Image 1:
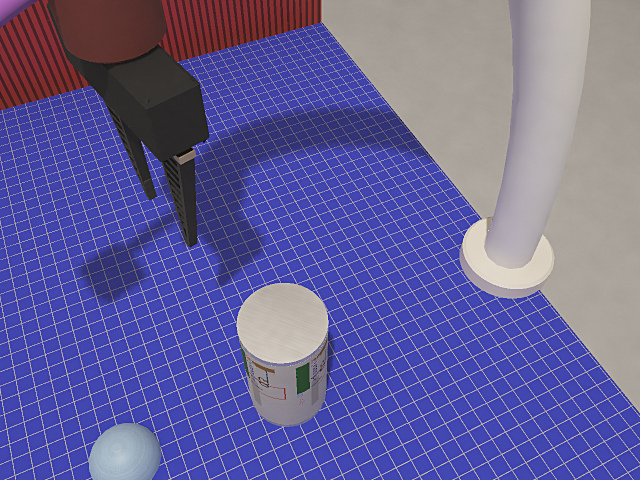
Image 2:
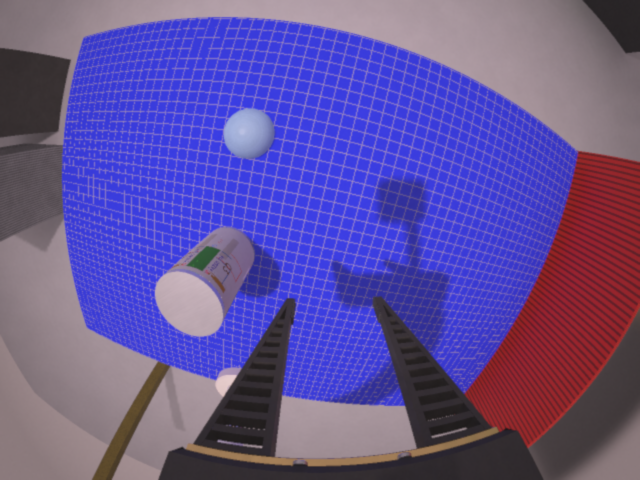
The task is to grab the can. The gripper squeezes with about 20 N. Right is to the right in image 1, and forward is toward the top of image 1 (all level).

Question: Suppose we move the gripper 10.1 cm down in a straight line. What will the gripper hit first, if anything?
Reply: Nothing
